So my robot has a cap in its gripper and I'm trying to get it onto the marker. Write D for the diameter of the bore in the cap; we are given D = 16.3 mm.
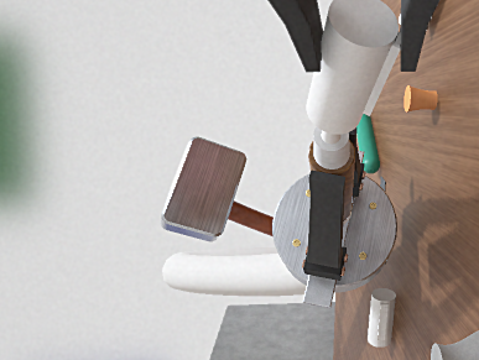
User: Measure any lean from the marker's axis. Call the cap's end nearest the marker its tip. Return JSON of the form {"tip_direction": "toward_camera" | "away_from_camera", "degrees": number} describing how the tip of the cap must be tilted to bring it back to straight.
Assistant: {"tip_direction": "away_from_camera", "degrees": 4}
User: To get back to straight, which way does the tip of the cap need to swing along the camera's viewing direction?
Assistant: Away from the camera
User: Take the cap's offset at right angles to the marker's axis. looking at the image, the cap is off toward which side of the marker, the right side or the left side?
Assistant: the right side
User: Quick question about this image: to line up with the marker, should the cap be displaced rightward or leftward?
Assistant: It should be displaced leftward.
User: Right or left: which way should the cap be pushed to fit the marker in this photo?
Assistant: It should be pushed to the left.
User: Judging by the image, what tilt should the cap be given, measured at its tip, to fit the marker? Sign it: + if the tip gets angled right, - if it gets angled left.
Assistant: 12°
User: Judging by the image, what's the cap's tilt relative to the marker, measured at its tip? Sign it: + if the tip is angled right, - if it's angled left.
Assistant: -12°
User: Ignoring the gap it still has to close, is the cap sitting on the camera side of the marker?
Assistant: Yes
